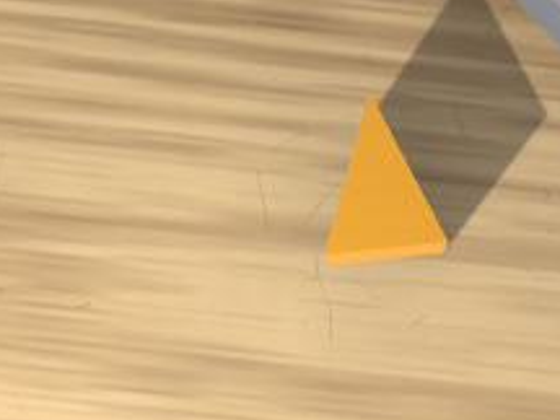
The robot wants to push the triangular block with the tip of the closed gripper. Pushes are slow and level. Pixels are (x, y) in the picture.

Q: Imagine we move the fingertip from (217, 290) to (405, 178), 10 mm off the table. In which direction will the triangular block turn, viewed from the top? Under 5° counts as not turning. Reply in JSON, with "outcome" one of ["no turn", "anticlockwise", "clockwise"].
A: {"outcome": "no turn"}
